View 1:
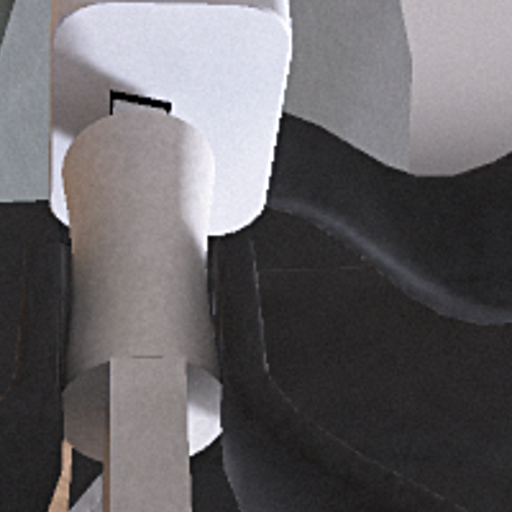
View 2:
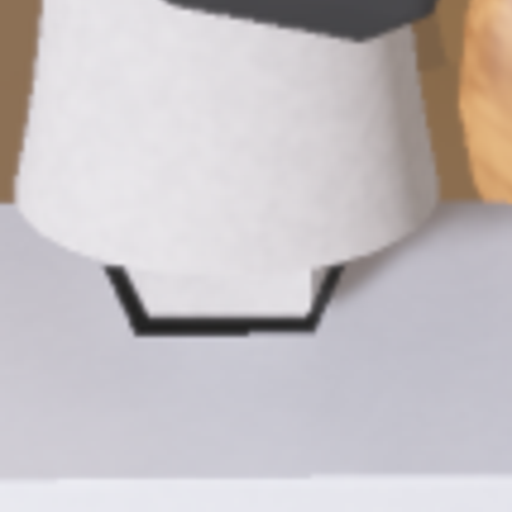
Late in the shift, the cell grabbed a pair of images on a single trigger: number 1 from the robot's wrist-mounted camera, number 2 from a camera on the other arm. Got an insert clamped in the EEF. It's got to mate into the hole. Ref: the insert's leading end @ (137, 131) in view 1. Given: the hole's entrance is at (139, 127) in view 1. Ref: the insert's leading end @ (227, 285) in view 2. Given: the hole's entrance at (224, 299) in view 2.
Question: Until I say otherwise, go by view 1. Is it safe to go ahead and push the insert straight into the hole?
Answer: Yes. It's lined up and straight, so guide it straight in.
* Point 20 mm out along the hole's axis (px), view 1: (142, 295)
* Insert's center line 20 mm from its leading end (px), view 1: (140, 300)
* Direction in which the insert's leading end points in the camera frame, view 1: [-0.04, -0.74, 0.68]
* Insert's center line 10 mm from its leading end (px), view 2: (226, 95)
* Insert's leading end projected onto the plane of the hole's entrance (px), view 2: (227, 297)
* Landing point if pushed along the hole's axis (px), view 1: (137, 126)
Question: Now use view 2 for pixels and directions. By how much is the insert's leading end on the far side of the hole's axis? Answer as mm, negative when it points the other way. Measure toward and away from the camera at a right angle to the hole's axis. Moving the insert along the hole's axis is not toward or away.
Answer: 0.1
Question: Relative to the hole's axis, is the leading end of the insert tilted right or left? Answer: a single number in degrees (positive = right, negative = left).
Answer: 0
